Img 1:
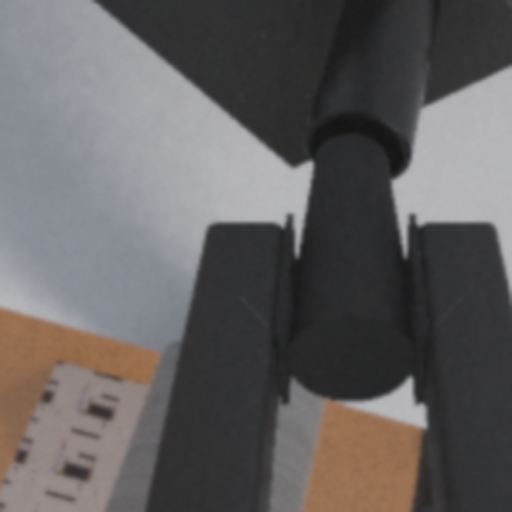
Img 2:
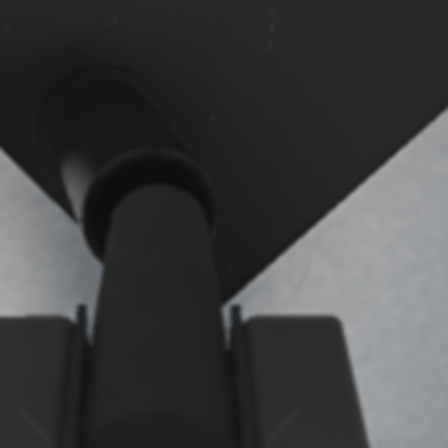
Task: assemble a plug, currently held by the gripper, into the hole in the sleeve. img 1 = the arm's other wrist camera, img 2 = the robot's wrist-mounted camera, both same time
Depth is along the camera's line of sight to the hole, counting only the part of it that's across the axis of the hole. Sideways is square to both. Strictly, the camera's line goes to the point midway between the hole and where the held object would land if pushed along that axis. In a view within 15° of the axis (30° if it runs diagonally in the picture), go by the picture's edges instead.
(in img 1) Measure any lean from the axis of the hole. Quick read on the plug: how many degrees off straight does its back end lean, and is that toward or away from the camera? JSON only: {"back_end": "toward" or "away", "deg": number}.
{"back_end": "toward", "deg": 16}
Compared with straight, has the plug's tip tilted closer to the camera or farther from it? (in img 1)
Farther from the camera.
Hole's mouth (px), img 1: (356, 151)
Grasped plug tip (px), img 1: (350, 165)
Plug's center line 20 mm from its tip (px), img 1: (351, 249)
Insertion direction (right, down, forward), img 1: [0.19, -0.78, 0.59]
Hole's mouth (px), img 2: (150, 217)
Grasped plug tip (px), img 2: (158, 226)
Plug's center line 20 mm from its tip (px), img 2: (158, 330)
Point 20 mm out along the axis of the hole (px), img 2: (184, 277)
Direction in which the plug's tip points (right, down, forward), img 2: [0.01, -0.62, 0.78]
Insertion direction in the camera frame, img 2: [-0.17, -0.40, 0.90]
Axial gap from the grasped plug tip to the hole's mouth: 3.0 mm
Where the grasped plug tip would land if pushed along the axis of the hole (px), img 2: (154, 217)
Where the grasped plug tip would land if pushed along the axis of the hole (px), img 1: (354, 151)
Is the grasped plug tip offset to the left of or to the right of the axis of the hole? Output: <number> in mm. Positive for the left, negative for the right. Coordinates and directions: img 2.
-0.3
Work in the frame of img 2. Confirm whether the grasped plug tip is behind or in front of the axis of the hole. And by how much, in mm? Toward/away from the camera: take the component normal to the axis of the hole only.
0.3 mm behind
